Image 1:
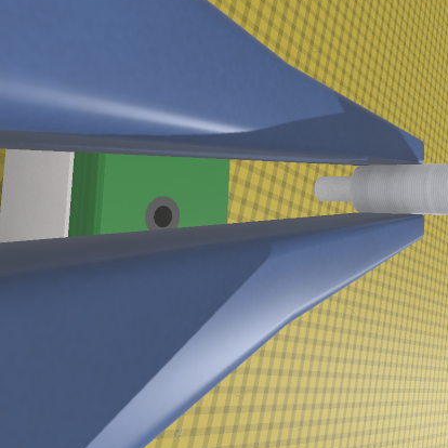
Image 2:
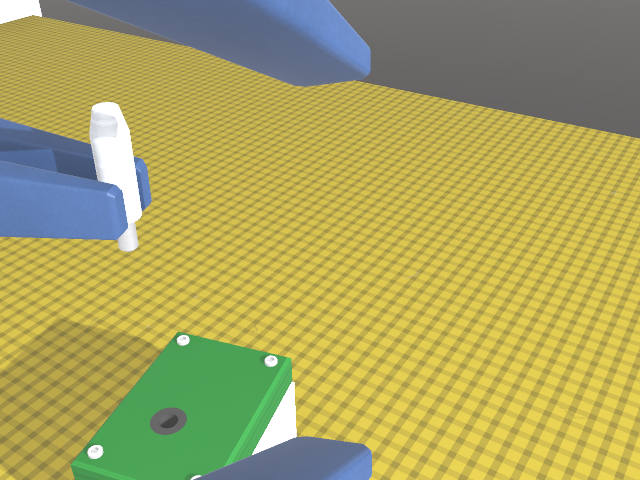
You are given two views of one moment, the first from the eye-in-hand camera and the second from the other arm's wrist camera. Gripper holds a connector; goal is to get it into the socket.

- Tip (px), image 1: x=318, y=188
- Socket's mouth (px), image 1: x=163, y=216
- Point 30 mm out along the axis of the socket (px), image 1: x=240, y=217
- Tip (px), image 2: x=129, y=248
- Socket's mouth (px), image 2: x=168, y=420
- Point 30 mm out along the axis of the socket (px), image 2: x=155, y=349
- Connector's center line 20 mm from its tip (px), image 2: x=118, y=186
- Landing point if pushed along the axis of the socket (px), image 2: x=158, y=401
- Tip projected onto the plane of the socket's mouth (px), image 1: x=141, y=192
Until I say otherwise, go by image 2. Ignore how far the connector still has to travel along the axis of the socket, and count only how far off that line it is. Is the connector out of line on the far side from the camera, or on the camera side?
On the far side from the camera, 9.7 mm.
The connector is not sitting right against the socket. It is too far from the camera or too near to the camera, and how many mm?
Too far from the camera, by 9.7 mm.
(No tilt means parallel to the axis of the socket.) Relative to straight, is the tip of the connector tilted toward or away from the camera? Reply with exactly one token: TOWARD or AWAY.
AWAY
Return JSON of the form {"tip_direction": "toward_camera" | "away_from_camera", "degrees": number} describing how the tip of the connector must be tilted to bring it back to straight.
{"tip_direction": "toward_camera", "degrees": 2}
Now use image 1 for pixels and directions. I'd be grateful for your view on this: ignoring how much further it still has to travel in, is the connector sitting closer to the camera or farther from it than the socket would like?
closer
